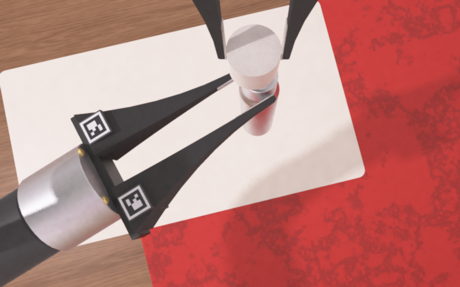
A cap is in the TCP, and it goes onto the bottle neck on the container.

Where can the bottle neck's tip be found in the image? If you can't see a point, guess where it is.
(259, 75)
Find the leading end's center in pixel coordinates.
(253, 66)
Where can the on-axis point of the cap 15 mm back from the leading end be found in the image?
(253, 55)
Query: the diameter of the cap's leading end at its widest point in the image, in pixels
50
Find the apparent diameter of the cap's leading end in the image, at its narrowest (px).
47
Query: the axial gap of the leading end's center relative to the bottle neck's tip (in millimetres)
25.9
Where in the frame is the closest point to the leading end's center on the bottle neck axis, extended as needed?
(260, 57)
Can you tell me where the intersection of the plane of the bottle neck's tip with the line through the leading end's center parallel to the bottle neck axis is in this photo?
(253, 83)
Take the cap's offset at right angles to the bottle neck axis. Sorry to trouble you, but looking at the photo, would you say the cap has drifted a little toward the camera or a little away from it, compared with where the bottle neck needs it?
toward
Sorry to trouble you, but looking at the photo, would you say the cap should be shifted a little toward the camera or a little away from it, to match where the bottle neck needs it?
away
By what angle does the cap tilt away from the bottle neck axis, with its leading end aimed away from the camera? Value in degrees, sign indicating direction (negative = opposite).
2
